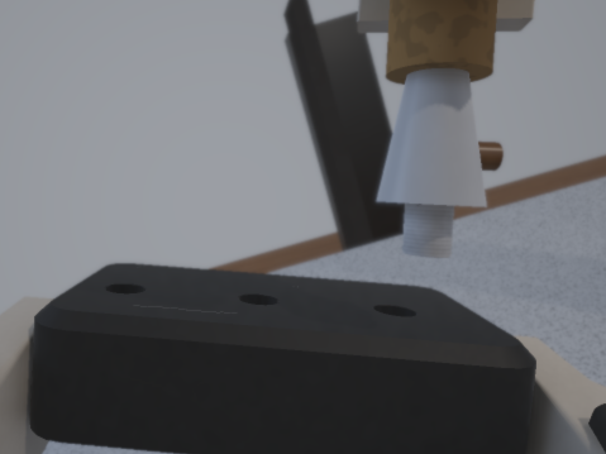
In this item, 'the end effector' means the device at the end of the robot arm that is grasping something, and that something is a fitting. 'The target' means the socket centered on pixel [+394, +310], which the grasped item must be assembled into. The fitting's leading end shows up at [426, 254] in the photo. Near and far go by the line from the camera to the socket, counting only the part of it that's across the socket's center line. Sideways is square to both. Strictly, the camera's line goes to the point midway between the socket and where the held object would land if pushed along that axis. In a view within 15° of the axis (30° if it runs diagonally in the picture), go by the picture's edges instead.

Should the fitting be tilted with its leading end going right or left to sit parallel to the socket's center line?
Left

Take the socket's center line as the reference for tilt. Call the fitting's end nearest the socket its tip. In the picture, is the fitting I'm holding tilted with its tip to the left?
No

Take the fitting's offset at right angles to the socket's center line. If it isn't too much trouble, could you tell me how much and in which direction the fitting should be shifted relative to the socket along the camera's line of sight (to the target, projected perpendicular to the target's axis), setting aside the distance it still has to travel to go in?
15 mm away from the camera

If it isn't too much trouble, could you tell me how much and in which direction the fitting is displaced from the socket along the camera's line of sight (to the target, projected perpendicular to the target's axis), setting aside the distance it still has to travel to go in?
15 mm toward the camera

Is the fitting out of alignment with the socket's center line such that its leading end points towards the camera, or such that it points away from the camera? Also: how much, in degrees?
1.8 degrees towards

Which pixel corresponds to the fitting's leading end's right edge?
[451, 257]

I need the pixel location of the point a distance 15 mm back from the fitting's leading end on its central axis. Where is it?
[434, 124]

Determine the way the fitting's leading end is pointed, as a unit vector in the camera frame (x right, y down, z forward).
[-0.05, 1.00, 0.02]

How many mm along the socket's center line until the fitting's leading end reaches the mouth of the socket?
11 mm

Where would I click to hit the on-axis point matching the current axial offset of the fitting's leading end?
[401, 238]
